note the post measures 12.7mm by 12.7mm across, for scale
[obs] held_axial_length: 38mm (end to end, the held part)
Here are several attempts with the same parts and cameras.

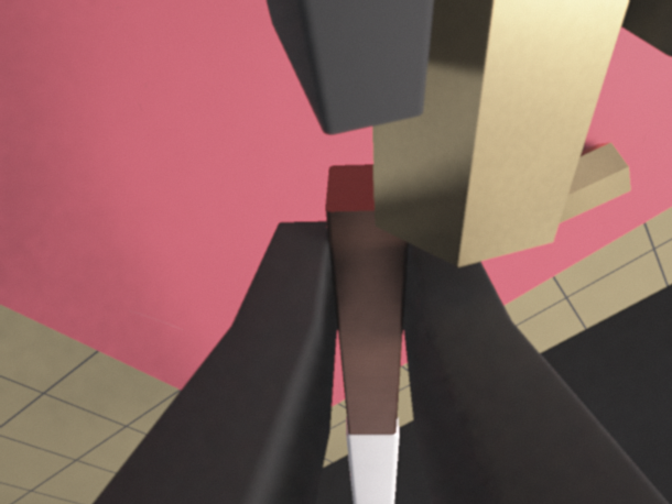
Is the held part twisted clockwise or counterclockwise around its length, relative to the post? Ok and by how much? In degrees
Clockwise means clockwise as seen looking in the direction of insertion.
counterclockwise, 18°
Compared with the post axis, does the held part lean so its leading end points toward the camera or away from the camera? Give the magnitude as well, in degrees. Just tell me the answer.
toward, 2°
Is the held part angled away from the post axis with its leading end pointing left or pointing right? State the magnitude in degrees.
right, 1°

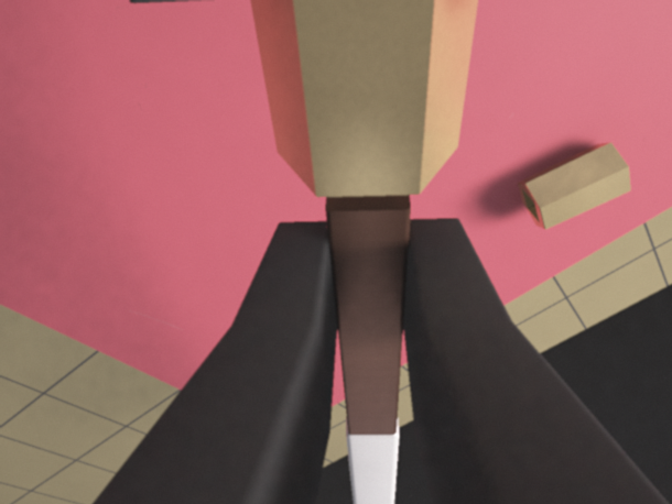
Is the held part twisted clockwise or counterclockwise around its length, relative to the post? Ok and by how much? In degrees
0°
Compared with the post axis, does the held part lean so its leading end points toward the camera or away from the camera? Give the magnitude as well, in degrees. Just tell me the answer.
0°
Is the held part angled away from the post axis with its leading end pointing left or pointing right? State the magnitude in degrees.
0°

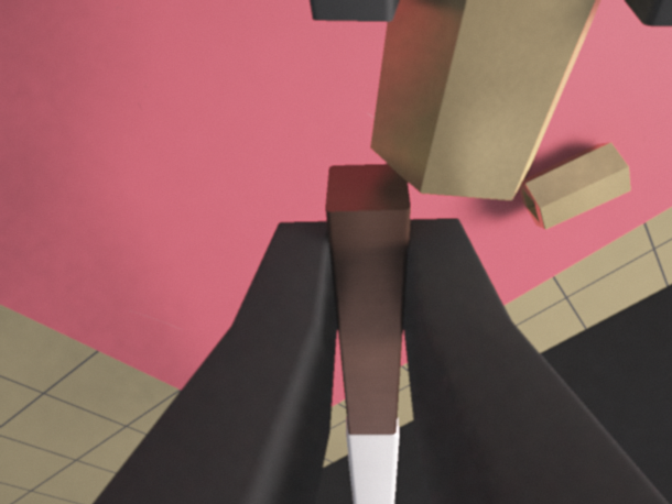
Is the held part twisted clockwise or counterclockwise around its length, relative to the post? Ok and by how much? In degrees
counterclockwise, 1°
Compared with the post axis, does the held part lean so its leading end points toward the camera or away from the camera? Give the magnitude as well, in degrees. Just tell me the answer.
toward, 1°
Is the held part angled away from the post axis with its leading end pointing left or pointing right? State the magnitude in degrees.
left, 8°

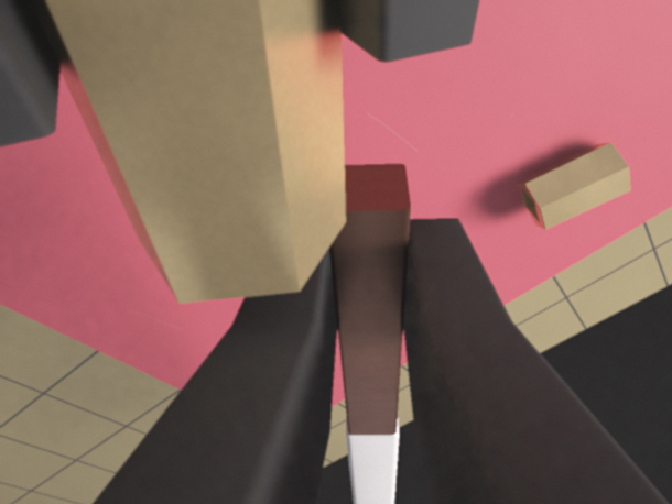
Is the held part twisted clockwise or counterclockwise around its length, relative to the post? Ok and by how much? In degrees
counterclockwise, 8°
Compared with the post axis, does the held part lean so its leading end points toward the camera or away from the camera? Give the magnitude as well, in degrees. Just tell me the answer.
away, 1°
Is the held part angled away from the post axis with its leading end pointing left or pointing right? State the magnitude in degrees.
left, 2°

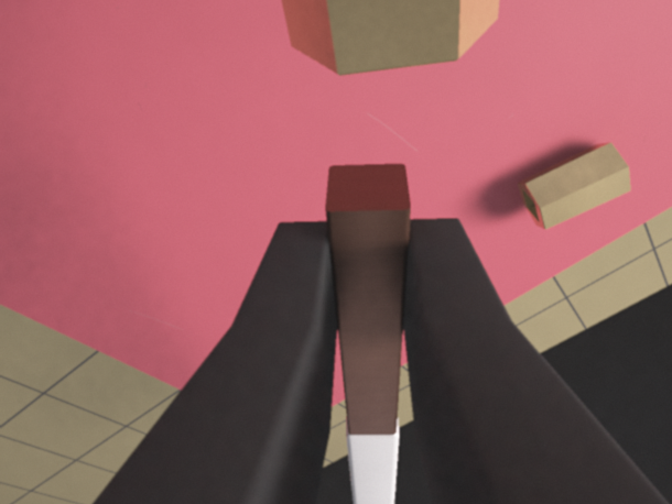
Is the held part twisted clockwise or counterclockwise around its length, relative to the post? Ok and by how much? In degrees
0°
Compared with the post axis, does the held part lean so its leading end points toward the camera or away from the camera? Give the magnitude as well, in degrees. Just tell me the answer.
0°
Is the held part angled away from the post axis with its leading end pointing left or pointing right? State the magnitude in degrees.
right, 5°
